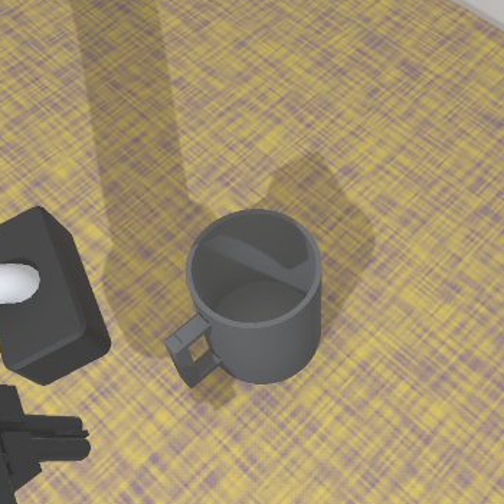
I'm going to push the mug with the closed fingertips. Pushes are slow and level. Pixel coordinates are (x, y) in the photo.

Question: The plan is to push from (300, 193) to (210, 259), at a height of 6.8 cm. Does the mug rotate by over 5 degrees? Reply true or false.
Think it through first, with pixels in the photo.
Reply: In the photo, it goes mostly left.
The center of mass is at (253, 310). Projected to the push's height, it's at (250, 293).
The push's line passes above the center of mass.
Pushing left, above the center of mass, turns it counterclockwise.
Answer: true
